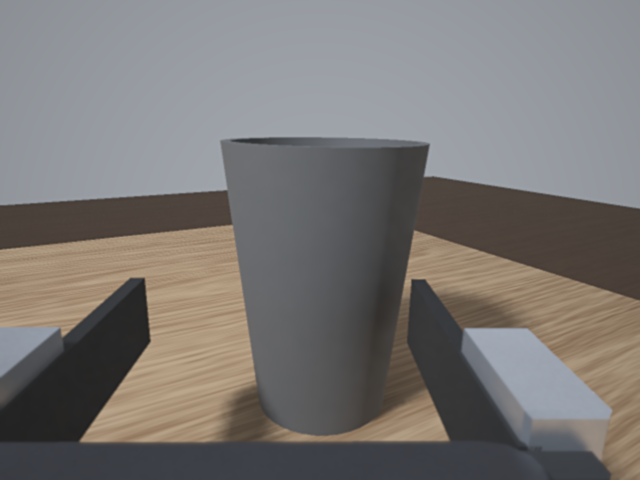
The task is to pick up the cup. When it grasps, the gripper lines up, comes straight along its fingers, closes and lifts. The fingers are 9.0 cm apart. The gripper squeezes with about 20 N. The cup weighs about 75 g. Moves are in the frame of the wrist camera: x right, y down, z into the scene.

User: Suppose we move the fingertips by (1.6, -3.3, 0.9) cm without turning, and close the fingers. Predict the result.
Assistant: It's held firmly, and lifts cleanly.

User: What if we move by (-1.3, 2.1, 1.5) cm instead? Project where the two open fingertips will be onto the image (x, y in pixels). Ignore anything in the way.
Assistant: (128, 359) and (367, 359)
